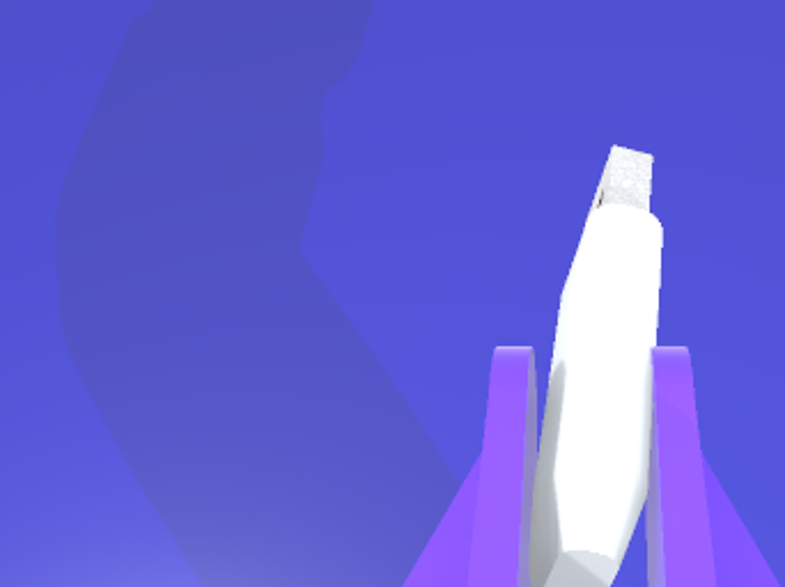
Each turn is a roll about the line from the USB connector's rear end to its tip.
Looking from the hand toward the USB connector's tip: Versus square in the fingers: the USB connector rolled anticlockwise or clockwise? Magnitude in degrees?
15 degrees clockwise

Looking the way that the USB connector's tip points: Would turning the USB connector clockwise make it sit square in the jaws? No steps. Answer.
no

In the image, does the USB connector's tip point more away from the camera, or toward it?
away

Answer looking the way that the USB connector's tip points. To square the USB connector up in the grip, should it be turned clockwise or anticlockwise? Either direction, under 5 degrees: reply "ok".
anticlockwise
